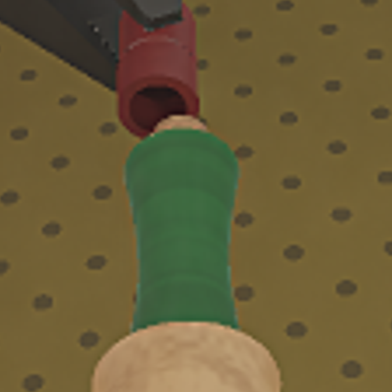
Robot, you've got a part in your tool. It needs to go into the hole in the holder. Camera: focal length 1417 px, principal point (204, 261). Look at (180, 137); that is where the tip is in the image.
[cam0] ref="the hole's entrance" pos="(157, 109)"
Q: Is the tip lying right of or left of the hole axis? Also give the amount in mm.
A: Right, 3.4 mm

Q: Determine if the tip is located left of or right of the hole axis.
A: Right

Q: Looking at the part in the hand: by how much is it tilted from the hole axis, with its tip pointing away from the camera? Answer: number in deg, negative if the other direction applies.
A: 0.0

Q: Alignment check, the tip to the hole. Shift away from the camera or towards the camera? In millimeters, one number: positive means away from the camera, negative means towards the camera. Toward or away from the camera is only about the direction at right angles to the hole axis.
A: 2.2

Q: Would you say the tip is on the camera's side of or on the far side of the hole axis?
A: Camera's side
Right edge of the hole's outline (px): (187, 108)
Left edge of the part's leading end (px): (153, 137)
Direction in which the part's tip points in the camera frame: [-0.03, -0.68, 0.74]
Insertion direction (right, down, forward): [-0.03, -0.68, 0.74]
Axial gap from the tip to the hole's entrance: 10.1 mm
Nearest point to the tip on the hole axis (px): (158, 149)
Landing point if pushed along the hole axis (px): (179, 97)
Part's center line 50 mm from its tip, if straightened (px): (186, 384)
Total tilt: 0.0°
